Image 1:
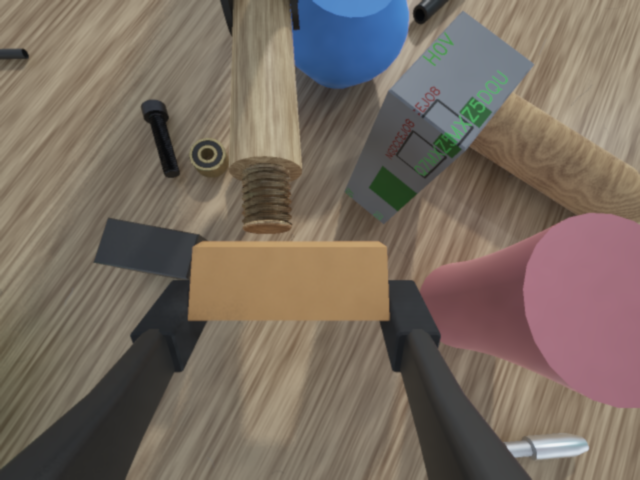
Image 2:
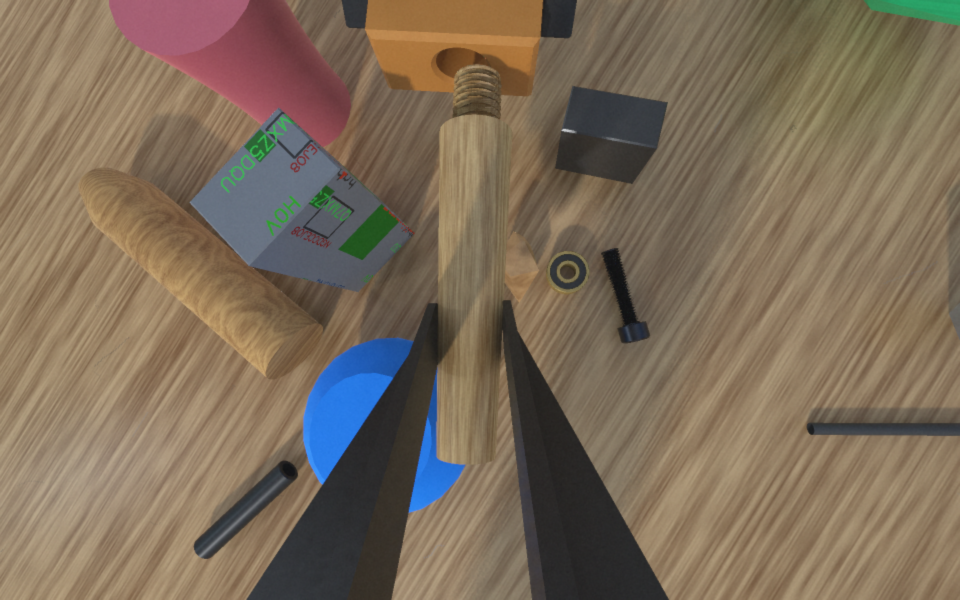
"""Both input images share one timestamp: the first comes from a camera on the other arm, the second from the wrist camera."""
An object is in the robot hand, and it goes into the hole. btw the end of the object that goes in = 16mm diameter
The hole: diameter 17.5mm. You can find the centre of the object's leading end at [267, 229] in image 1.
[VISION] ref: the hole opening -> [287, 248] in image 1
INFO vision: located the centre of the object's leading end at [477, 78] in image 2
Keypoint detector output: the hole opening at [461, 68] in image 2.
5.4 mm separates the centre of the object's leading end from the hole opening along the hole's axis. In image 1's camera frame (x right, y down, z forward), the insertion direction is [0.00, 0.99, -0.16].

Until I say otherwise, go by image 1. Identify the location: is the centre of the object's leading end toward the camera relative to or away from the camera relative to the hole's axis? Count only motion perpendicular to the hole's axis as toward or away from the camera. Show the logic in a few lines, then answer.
Image 1: tip at [267, 229], hole at [287, 248]
Image 2: tip at [477, 78], hole at [461, 68]
Let g be the gap along the axis, d the offset away from image 1's camera, and s the offset to the right in image 1
s ≈ -6.5 mm
In image 1 it looks 5.7 mm out along the axis: 0.99 g - 0.15 d = 5.7
In image 2 it looks 2.3 mm out along the axis: 0.83 g + 0.54 d + 0.15 s = 2.3
Solving: g = 5.4 mm, d = -2.3 mm
Answer: toward
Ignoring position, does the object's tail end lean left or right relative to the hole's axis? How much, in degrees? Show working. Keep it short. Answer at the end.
Tip at [267, 229]
50 mm back along its center line: [264, 86]
If it were straight, that would be at [271, 86]
The difference has a component of 7.3 px left
At about 2.97 px/mm, that's 7.3 / 2.97 = 2.5 mm
Its tail end leans asin(2.5 / 50) = 3° that way, so its tip points right
Answer: left, 3°
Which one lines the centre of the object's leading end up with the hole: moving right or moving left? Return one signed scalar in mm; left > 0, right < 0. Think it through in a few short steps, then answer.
Tip at [267, 229], hole at [287, 248]
Gap along the axis ≈ 5.4 mm
Pushed straight in, it lands at [267, 246]
Its miss has a component of 20.7 px left
Scale that way ≈ 3.16 px/mm
Offset = 20.7 / 3.16 = 6.6 mm
Answer: -6.6
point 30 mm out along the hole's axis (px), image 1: [289, 160]
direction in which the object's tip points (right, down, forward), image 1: [0.05, 0.99, -0.16]
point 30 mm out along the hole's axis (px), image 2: [453, 153]
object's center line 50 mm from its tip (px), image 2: [473, 226]
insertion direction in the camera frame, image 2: [0.08, -0.99, 0.10]
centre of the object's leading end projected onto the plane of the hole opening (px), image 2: [479, 63]
